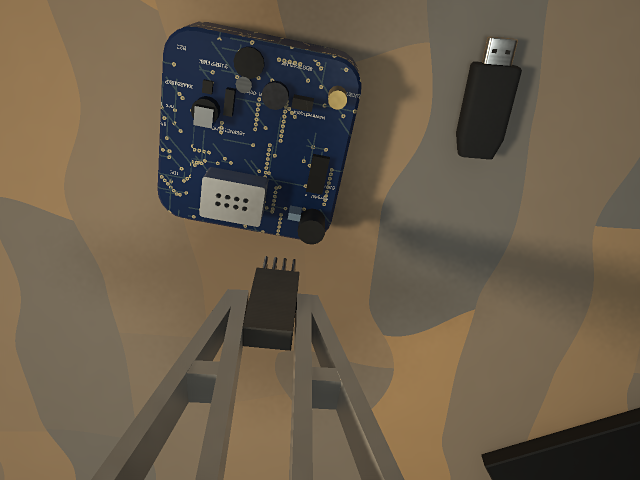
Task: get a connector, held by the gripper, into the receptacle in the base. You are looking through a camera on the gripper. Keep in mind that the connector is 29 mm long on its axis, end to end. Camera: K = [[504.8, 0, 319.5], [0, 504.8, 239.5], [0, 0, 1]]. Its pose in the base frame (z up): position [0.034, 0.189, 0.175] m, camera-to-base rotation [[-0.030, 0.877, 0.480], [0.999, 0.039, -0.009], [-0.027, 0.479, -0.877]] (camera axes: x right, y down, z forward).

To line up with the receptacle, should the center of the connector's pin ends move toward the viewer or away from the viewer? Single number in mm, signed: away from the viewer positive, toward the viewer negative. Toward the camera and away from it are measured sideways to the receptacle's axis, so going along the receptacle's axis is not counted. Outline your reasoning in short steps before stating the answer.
Tip at (280, 262), receptacle at (231, 202)
Gap along the axis ≈ 11.1 mm
Pushed straight in, it lands at (283, 243)
Its miss has a component of 24.0 px away from the viewer
Scale that way ≈ 3.09 px/mm
Offset = 24.0 / 3.09 = 7.8 mm
Answer: -7.8
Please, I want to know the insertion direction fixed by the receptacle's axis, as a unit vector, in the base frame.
[0.00, 0.00, -1.00]
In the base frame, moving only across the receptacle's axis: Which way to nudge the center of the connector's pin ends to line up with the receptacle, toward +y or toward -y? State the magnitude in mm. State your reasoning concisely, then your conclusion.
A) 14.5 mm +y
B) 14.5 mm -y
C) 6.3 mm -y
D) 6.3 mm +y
Move to the right ≈ -17.4 mm, along [0.28, 0.96, 0.00]
Move away from the viewer ≈ -7.8 mm, along [0.96, -0.28, 0.00]
y: -17.4 × 0.96 + -7.8 × -0.28 = -14.5 mm
Answer: B
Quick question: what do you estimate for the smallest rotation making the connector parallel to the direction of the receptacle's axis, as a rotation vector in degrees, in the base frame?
[0, -5, 0]
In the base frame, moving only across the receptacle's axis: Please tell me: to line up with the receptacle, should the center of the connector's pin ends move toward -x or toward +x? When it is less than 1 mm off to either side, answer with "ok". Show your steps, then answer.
Move to the right ≈ -17.4 mm, along [0.28, 0.96, 0.00]
Move away from the viewer ≈ -7.8 mm, along [0.96, -0.28, 0.00]
x: -17.4 × 0.28 + -7.8 × 0.96 = -12.4 mm
Answer: -x
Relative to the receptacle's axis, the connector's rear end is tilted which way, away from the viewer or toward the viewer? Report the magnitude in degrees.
5 degrees away
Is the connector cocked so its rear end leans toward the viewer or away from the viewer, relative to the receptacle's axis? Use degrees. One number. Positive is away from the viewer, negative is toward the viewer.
5
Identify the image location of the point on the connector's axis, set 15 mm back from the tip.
(274, 298)
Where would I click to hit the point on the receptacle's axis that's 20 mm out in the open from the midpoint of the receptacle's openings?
(217, 236)
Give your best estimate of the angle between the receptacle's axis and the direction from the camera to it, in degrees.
27
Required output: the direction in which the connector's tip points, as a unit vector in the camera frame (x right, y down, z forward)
[0.03, -0.55, 0.83]
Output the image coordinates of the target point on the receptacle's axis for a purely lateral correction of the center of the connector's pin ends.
(224, 220)
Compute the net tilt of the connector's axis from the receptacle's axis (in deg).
5
